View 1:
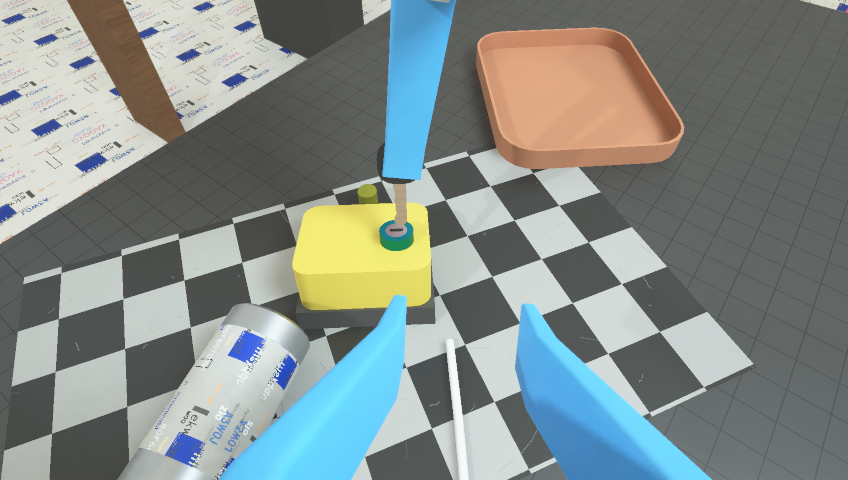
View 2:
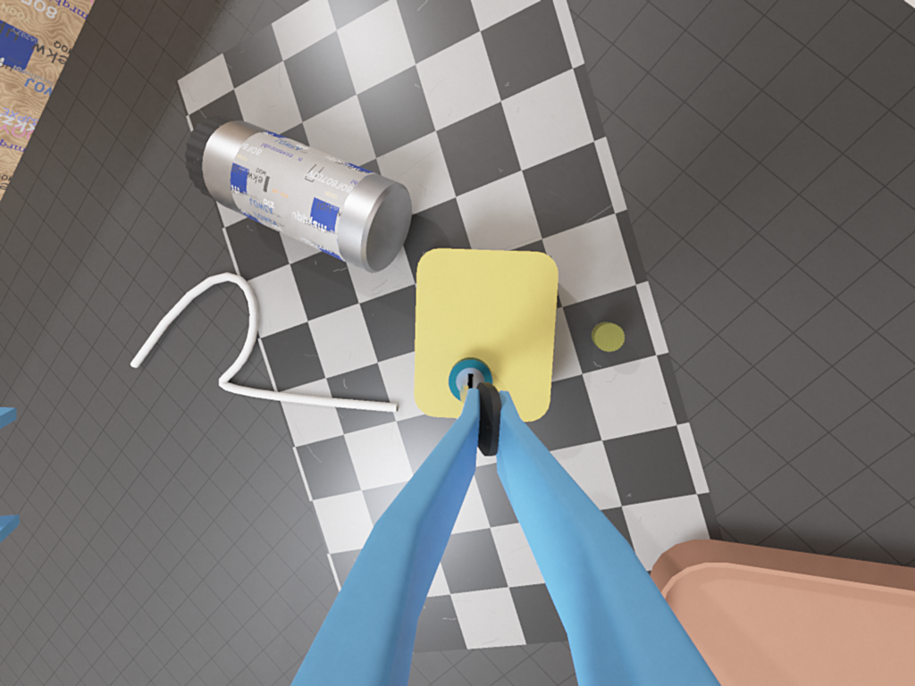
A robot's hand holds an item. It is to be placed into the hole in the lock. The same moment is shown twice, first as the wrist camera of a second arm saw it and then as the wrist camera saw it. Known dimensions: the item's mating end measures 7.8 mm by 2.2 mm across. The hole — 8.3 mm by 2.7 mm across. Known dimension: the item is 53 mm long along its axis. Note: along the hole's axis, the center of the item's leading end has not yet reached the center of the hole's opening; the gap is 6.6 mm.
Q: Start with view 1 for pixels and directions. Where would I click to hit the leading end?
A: (400, 225)
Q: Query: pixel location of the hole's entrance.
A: (396, 230)
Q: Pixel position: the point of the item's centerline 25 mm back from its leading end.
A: (399, 187)
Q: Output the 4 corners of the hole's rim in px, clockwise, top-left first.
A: (389, 229), (402, 228), (402, 231), (389, 231)
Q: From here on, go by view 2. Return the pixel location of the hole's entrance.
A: (470, 381)
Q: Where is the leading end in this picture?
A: (462, 390)
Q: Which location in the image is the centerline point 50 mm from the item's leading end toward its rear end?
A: (494, 427)
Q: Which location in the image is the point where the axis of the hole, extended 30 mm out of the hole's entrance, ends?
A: (469, 397)
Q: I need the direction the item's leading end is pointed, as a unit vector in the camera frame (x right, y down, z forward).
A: [-0.21, -0.13, 0.97]
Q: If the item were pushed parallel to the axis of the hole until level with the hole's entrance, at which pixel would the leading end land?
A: (462, 387)
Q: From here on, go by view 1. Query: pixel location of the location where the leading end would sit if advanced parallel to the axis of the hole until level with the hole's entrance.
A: (401, 233)
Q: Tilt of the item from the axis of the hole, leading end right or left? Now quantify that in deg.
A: left, 1°
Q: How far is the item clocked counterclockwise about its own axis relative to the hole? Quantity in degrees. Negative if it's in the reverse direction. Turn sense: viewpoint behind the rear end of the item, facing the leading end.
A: -1
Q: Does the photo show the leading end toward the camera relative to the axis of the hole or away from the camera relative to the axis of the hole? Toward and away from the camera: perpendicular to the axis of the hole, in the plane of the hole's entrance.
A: toward
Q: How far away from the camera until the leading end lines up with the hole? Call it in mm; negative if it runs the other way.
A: +3.7
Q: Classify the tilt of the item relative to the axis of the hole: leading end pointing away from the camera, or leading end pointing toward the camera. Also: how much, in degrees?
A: toward, 15°
